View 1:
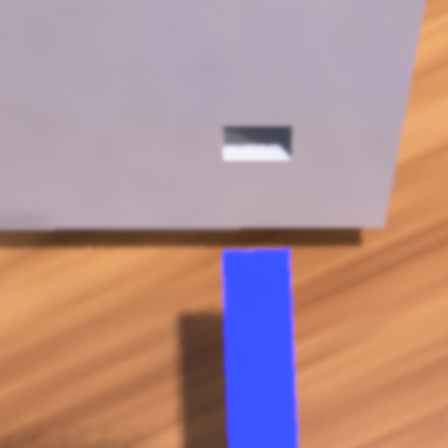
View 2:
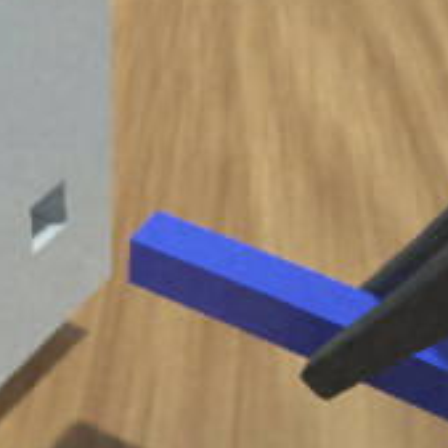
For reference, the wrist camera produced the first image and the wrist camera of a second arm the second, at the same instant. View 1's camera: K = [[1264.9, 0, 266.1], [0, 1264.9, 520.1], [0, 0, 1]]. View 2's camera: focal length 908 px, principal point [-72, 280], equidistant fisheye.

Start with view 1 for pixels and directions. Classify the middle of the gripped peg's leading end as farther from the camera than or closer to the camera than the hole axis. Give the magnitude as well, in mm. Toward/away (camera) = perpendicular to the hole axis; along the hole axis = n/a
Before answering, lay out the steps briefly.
View 1: tip at [256, 263], hole at [257, 143]
View 2: tip at [142, 246], hole at [48, 216]
Let g be the gap along the axis, d the offset away from view 1's camera, and s the offset to the right in view 1
s ≈ -0.1 mm
In view 1 it looks 16.7 mm out along the axis: 0.88 g + 0.47 d = 16.7
In view 2 it looks -1.5 mm across the axis (down is positive): 0.74 d - 0.67 s = -1.5
Solving: g = 20.1 mm, d = -2.1 mm
So: Closer, 2.1 mm
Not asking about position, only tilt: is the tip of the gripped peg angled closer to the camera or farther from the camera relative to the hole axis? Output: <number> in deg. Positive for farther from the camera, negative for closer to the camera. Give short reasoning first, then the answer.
Tip at [256, 263]
20 mm back along its center line: [261, 395]
If it were straight, that would be at [255, 394]
The difference has a component of 0.7 px farther from the camera
At about 2.06 px/mm, that's 0.7 / 2.06 = 0.3 mm
Its tail end leans asin(0.3 / 20) = 1° that way, so its tip points closer to the camera
So: -1
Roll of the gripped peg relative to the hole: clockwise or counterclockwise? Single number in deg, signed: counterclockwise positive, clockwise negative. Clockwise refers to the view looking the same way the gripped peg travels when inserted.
-1
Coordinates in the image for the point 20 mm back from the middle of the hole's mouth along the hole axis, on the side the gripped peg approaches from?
[256, 268]
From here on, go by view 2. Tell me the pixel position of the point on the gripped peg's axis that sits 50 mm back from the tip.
[415, 359]
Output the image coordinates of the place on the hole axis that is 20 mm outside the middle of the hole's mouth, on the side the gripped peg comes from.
[142, 255]
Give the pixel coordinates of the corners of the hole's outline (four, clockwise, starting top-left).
[30, 207], [64, 179], [66, 224], [33, 253]
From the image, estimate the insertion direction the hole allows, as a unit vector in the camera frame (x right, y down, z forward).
[-0.74, -0.37, 0.56]
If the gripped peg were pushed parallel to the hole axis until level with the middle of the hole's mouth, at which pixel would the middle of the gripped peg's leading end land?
[48, 207]
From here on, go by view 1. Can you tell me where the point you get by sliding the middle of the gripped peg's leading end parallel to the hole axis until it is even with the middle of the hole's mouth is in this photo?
[256, 136]
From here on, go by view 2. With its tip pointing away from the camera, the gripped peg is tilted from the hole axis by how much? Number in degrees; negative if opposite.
-2
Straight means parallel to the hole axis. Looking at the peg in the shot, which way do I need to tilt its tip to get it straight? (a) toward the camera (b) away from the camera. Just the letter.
b
